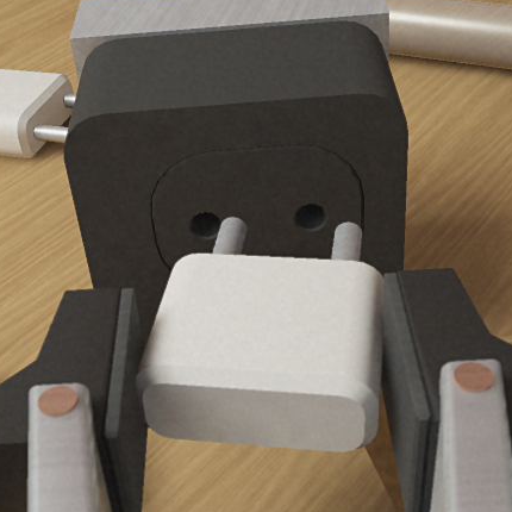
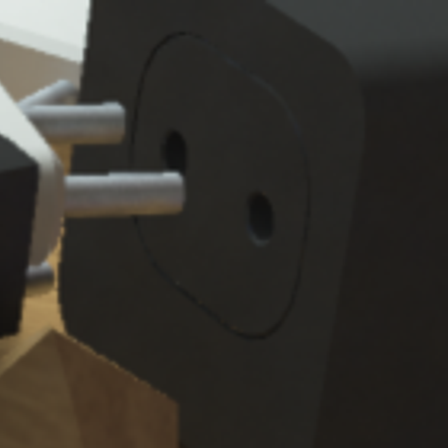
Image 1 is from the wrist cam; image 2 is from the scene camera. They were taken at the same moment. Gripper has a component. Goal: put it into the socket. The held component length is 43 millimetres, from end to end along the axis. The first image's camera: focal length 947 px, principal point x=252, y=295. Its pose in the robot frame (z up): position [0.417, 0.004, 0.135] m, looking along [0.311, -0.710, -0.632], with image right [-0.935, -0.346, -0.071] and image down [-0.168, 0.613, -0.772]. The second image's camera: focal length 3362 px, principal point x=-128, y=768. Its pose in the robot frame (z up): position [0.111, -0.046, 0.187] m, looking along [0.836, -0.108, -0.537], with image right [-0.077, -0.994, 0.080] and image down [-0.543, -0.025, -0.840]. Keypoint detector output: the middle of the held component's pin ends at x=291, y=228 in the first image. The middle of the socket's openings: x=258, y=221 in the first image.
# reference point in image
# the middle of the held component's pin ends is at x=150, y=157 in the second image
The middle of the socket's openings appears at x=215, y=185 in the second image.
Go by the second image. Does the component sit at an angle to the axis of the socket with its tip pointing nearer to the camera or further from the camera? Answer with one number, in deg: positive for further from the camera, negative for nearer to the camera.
-9

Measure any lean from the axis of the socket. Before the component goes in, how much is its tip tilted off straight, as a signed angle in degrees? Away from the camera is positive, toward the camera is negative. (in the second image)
-9°

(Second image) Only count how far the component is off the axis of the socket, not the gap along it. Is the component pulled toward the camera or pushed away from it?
pulled

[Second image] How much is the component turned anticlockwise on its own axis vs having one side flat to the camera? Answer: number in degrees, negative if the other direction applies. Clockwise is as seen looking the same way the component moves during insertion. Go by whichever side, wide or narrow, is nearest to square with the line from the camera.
-24

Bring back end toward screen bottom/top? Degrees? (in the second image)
Toward screen bottom, 5°

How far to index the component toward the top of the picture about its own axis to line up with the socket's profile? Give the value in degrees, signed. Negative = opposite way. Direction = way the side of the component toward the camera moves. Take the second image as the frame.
1
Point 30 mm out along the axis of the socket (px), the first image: x=265, y=331
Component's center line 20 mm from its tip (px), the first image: x=275, y=305
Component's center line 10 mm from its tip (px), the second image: x=67, y=160
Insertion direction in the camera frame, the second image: [0.89, -0.18, 0.41]
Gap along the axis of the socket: 13 mm
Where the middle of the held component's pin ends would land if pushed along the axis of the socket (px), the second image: x=248, y=145
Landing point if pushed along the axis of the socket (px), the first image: x=286, y=186
